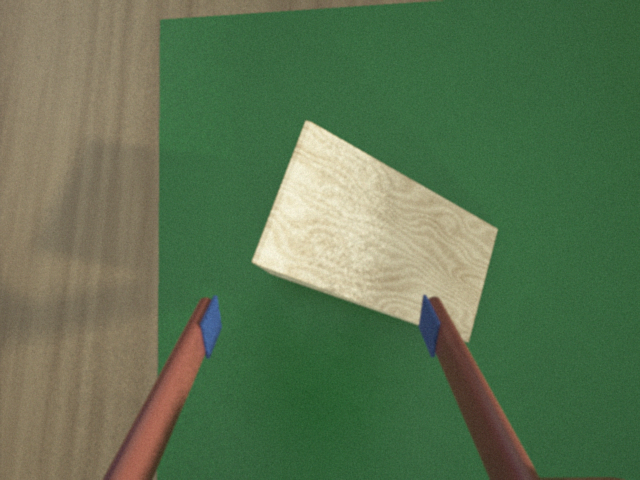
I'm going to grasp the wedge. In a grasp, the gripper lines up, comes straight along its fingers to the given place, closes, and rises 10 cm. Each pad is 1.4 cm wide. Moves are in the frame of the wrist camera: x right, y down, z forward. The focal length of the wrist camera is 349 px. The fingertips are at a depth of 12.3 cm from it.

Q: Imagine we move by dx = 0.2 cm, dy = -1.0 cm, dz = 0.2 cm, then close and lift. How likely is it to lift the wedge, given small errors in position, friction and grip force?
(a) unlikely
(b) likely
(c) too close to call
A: a

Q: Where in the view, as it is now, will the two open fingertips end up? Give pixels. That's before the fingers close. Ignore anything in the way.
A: (226, 284) and (424, 283)

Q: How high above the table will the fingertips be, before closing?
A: 4.8 cm

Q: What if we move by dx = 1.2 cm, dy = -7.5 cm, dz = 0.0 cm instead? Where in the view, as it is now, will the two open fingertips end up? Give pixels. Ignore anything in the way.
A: (254, 99) and (454, 98)

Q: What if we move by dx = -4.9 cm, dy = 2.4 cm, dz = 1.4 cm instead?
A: (105, 364) and (285, 363)
